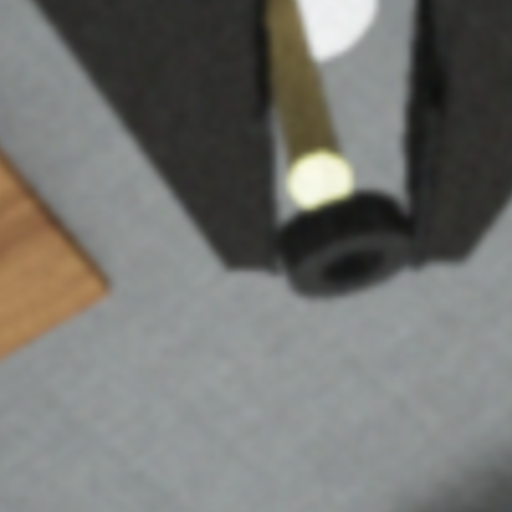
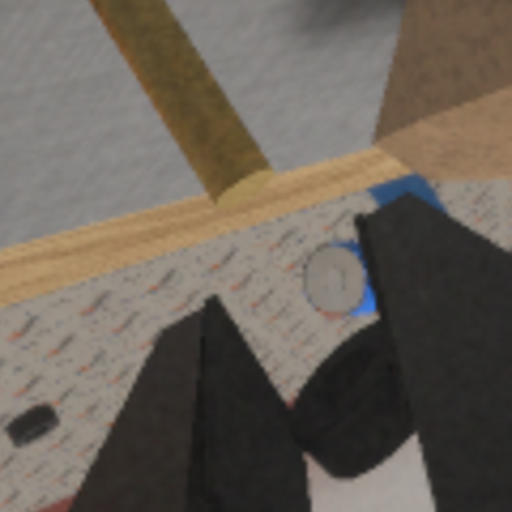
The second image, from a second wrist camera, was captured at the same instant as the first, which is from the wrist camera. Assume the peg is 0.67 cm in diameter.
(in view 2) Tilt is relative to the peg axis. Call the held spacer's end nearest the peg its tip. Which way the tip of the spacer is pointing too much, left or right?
It points too much to the left.
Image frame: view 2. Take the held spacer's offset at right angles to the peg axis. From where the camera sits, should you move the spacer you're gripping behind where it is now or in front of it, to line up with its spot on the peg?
Behind
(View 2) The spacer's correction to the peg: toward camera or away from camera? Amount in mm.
Away from camera, 7.5 mm.
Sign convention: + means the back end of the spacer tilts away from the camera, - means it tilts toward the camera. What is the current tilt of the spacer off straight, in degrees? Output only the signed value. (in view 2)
+30
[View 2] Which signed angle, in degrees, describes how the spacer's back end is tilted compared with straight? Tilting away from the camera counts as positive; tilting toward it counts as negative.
+30°
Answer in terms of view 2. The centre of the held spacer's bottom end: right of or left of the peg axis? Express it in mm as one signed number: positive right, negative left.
-1.5
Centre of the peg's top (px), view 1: [320, 181]
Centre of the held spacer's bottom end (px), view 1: [338, 222]
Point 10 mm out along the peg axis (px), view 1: [331, 226]
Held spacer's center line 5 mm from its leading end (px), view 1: [351, 263]
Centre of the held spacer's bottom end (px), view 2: [343, 376]
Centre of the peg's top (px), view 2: [245, 189]
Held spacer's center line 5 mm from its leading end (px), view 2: [382, 414]
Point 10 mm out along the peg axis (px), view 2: [299, 275]
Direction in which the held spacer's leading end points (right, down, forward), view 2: [-0.70, -0.70, -0.14]
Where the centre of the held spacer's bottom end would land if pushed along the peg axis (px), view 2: [219, 178]
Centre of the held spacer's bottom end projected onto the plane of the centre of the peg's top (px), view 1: [314, 125]
